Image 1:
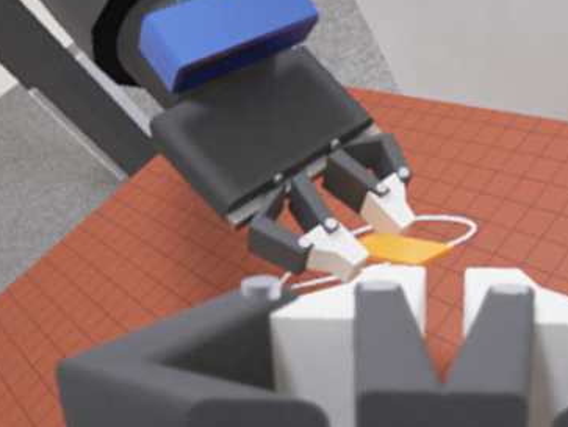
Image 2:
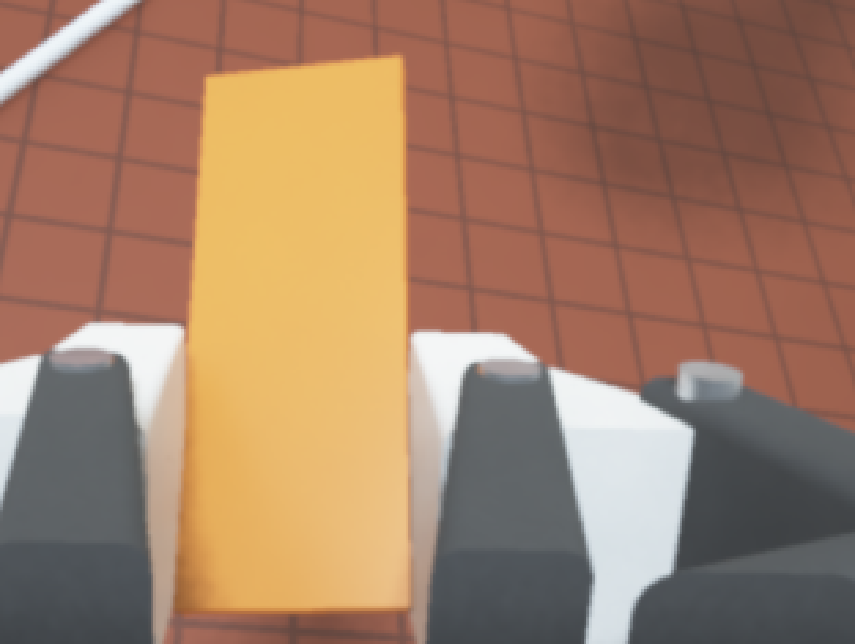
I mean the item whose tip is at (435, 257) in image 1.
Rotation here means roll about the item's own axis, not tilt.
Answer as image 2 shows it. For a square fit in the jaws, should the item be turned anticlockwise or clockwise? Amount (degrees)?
Clockwise, 13 deg
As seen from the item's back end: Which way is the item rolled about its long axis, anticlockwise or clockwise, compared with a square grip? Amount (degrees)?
Anticlockwise, 13 deg
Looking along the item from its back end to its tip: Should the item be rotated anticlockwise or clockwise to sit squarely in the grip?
Clockwise
